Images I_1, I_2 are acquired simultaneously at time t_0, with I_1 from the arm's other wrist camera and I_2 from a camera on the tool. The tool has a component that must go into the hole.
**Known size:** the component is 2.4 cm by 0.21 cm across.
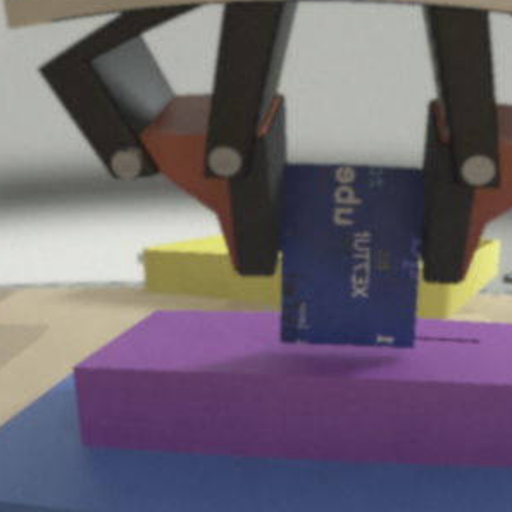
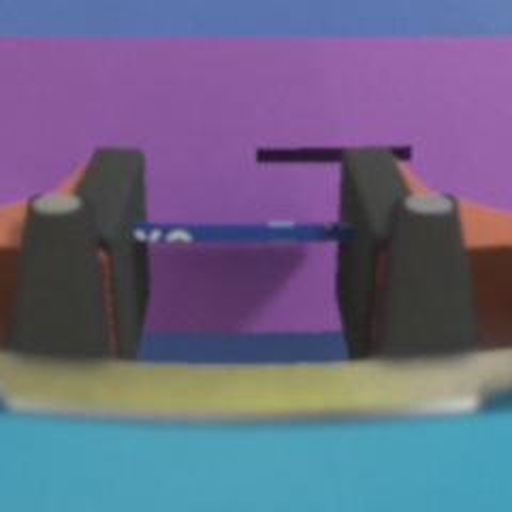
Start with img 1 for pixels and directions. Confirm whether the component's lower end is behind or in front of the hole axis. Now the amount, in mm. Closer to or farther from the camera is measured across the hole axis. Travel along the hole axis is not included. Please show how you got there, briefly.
Leading end at [347, 344], hole at [419, 338]
Gap along the axis ≈ 1.4 mm
Pushed straight in, it lands at [347, 351]
Its miss has a component of 17.5 px toward the viewer
Scale that way ≈ 1.35 px/mm
Offset = 17.5 / 1.35 = 13.0 mm
=> in front, 13.0 mm
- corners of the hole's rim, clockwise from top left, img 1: [359, 334], [478, 339], [480, 342], [359, 337]
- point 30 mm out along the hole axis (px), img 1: [428, 187]
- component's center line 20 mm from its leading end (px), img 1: [351, 233]
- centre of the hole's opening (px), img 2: [334, 154]
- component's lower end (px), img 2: [242, 235]
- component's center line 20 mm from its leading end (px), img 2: [242, 234]
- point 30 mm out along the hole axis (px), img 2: [365, 124]
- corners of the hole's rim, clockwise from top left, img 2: [255, 148], [411, 145], [412, 160], [255, 163]
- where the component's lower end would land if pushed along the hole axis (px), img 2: [242, 235]
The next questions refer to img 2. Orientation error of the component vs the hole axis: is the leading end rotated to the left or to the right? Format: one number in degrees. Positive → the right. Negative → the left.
0
